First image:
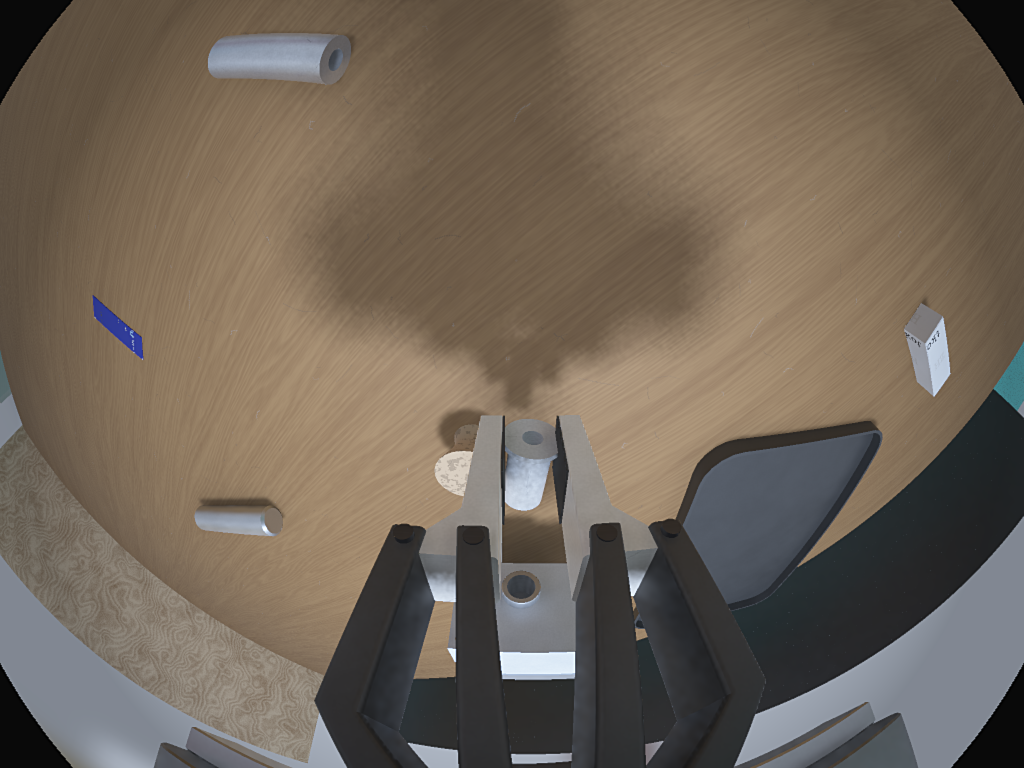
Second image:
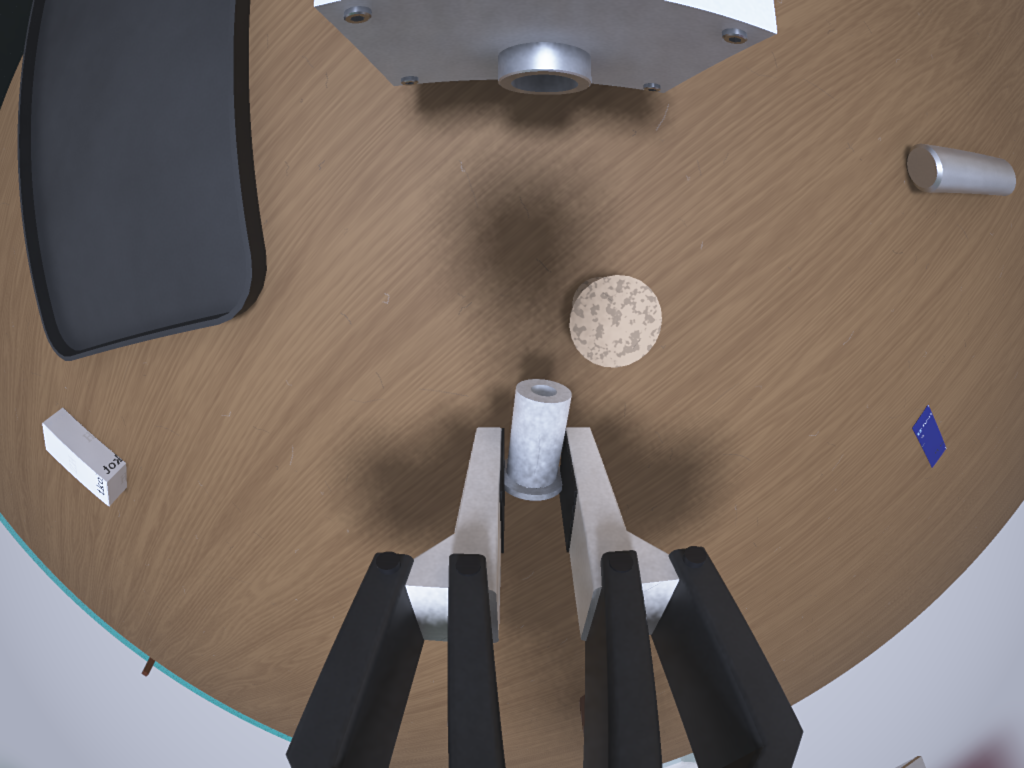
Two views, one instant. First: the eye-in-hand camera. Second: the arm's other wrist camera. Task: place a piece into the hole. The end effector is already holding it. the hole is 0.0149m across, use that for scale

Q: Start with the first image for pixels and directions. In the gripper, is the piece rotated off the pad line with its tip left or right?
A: Left
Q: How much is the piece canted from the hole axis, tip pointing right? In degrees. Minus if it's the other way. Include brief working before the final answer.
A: Tip at (522, 495)
20 mm back along its center line: (529, 457)
If it were straight, that would be at (523, 456)
The difference has a component of 6.1 px right
At about 2.98 px/mm, that's 6.1 / 2.98 = 2.0 mm
Its rear end leans asin(2.0 / 20) = 6° that way, so its tip points left
Answer: -6
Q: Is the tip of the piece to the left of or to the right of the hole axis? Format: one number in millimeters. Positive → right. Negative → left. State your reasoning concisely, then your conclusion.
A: Tip at (522, 495), hole at (521, 586)
Gap along the axis ≈ 75.6 mm
Pushed straight in, it lands at (519, 585)
Its miss has a component of 1.9 px left
Scale that way ≈ 1.91 px/mm
Offset = 1.9 / 1.91 = 1.0 mm
Answer: -1.0
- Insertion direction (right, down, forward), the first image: [0.00, 0.85, 0.53]
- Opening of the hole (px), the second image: (544, 84)
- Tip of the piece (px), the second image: (543, 390)
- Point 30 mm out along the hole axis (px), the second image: (544, 209)
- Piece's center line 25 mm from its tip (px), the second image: (532, 468)
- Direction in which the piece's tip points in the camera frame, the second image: [0.10, -0.90, -0.42]
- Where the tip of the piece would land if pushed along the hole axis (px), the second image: (548, 85)
